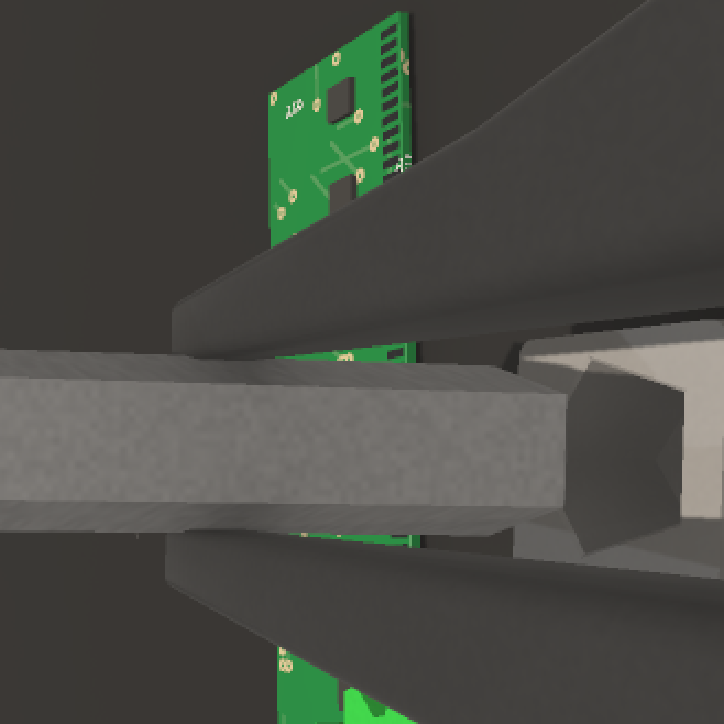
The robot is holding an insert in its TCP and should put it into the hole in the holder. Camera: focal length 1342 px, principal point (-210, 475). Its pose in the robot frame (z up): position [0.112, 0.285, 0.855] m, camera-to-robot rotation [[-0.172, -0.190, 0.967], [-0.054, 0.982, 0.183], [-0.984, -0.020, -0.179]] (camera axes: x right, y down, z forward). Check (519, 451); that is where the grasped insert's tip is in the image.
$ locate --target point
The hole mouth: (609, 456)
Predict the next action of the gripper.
It's lined up and straight, so guide it straight in.
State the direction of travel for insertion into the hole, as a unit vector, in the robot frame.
[0.00, 0.00, -1.00]
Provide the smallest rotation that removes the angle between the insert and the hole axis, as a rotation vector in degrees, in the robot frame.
[0, 0, 0]
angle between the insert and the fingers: 89.6 degrees
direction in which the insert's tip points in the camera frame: [0.98, 0.02, 0.17]
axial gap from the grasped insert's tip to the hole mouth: 9.8 mm
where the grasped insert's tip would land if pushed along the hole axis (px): (614, 453)
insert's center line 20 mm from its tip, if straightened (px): (315, 445)
